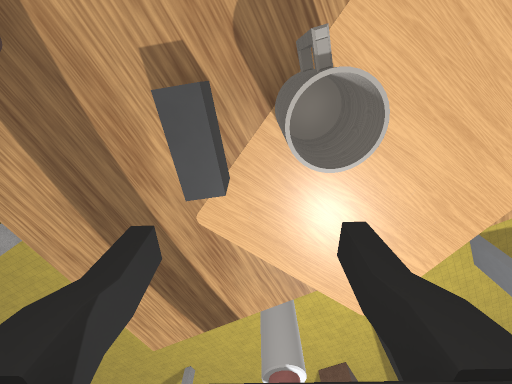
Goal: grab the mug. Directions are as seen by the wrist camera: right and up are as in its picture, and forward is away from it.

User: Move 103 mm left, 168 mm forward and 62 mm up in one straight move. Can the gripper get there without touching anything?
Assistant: No

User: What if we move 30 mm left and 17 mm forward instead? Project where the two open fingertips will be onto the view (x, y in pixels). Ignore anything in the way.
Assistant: (108, 235) and (259, 232)
